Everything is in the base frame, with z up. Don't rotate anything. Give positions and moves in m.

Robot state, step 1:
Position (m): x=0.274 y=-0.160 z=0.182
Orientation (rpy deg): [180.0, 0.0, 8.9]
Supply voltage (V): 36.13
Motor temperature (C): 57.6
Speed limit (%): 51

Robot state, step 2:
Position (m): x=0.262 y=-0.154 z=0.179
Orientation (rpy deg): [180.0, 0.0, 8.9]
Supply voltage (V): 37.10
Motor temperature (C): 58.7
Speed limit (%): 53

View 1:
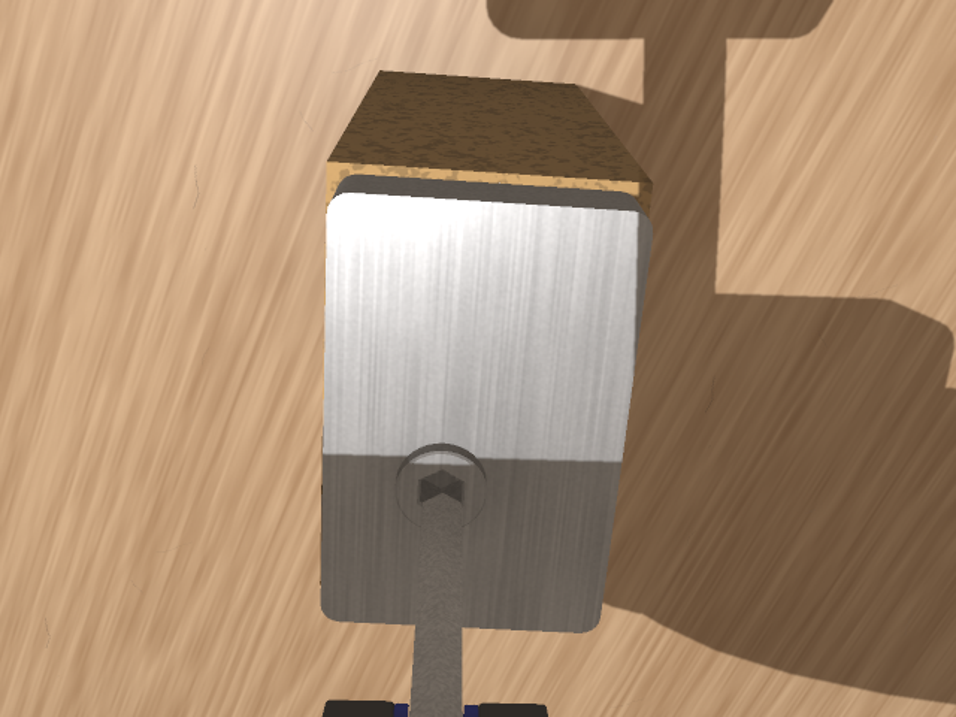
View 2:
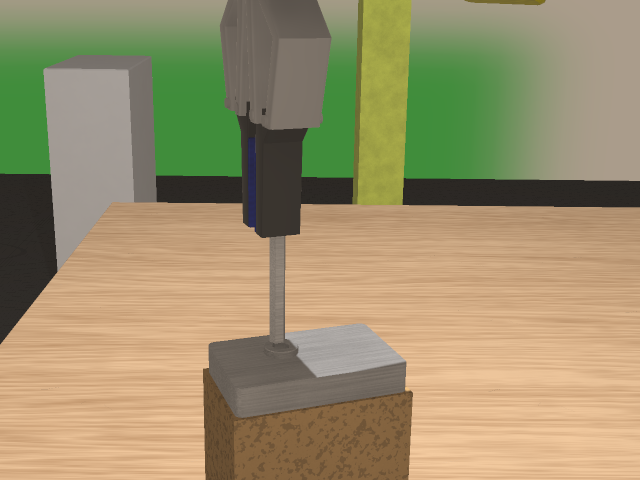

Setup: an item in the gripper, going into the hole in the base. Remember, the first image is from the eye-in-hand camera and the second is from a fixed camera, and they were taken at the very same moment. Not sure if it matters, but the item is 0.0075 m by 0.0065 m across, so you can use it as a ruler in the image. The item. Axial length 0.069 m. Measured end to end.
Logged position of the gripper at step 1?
x=0.274 y=-0.160 z=0.182

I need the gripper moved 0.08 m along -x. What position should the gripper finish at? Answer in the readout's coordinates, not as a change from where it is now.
x=0.182 y=-0.154 z=0.179

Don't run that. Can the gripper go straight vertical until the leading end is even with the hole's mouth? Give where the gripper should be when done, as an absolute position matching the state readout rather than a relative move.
x=0.262 y=-0.154 z=0.177

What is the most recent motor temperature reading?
58.7 C
